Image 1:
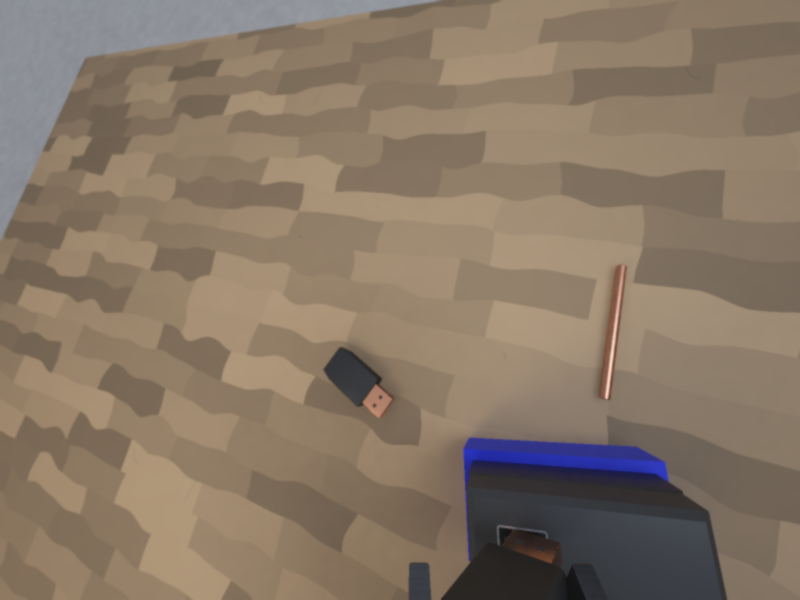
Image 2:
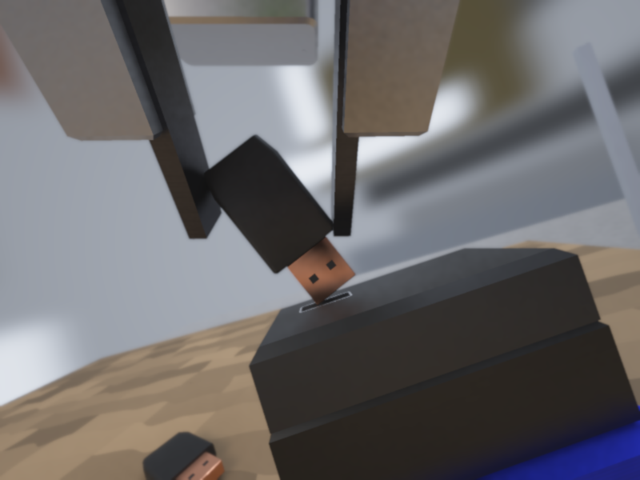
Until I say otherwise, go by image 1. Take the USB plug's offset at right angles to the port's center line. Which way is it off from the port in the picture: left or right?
Right
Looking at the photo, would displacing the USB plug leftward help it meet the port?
Yes
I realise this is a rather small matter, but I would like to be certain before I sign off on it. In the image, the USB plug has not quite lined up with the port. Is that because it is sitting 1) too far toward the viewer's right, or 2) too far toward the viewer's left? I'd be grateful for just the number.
1
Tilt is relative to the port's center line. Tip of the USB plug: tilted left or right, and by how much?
Right by 20°
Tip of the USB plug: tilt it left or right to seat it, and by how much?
Left by 20°
